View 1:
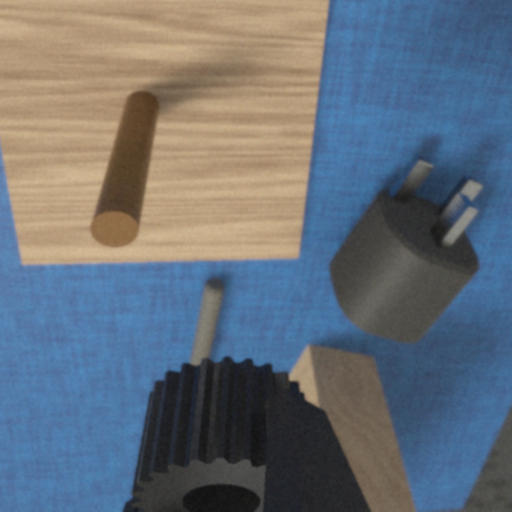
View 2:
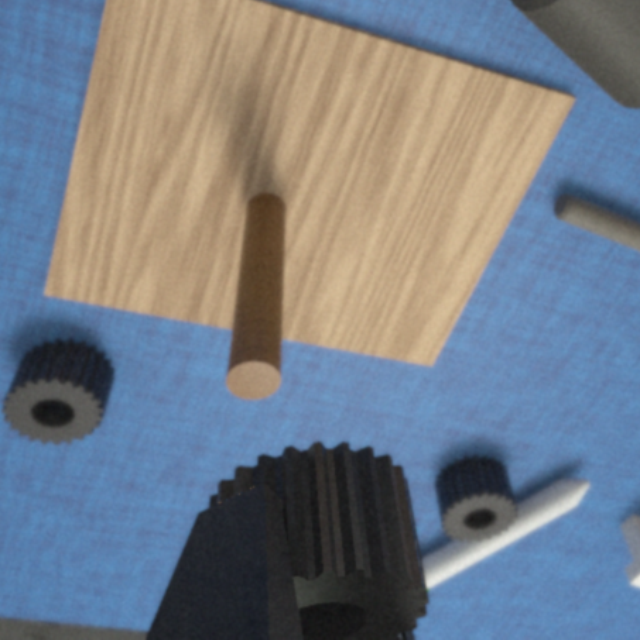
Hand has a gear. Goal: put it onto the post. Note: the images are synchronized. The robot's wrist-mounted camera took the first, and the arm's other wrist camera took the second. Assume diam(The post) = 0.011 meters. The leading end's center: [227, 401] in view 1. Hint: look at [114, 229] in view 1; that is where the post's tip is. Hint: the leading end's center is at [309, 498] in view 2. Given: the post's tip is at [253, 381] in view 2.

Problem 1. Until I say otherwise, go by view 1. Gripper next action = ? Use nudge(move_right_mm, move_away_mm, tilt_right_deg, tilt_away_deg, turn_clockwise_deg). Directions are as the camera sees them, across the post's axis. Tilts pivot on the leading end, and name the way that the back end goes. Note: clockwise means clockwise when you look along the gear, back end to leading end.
nudge(-25.6, -1.2, 4, -5, 0)

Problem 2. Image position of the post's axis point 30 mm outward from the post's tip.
[89, 341]

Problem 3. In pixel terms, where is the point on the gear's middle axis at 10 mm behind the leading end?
[223, 464]

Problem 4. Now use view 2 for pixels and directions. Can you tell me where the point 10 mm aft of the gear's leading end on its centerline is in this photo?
[315, 577]

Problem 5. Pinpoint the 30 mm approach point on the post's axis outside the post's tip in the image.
[242, 527]

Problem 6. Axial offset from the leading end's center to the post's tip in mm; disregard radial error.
41.0 mm

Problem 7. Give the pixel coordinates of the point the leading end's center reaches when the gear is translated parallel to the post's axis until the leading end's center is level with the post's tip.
[307, 292]

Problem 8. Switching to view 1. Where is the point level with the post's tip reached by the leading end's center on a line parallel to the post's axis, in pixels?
[224, 239]
